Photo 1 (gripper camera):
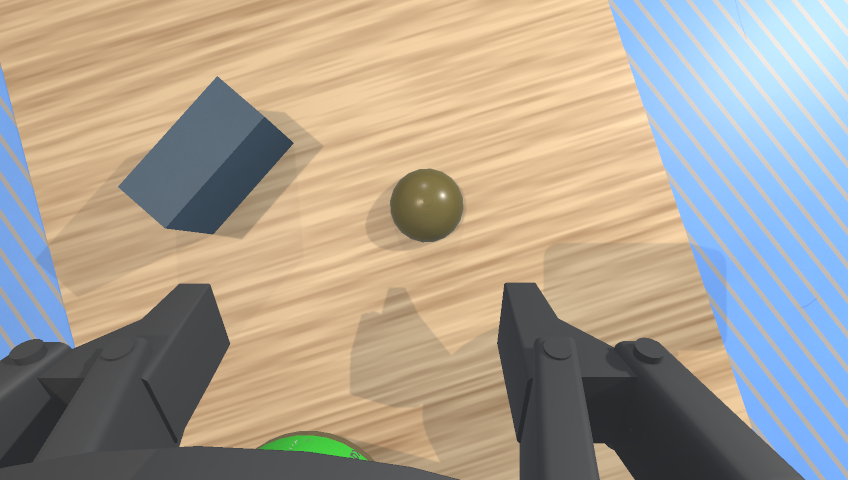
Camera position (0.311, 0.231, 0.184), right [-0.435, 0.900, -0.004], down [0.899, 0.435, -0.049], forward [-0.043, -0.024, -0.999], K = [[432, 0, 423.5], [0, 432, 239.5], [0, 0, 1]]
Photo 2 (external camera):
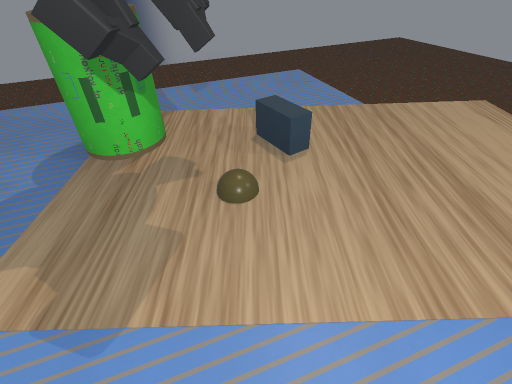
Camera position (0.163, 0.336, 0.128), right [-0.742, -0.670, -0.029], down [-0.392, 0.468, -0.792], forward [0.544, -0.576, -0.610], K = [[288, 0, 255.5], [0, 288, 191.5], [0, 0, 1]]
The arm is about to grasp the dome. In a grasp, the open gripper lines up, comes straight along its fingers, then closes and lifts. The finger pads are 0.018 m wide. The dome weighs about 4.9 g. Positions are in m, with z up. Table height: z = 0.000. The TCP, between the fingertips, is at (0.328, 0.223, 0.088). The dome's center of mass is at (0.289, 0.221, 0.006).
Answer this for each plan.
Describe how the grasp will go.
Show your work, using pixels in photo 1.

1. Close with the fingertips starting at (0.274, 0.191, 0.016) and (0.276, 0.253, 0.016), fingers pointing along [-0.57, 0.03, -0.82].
Open fingertips: (376, 132) and (515, 206)
Their height above the table: 0.016 m
Way in: clear.
The fingers overlap it by 0.005 m from their tips.
They meet a corner or a slope.
That's too steep for friction to hold.
Answer: It slips out as the fingers close.
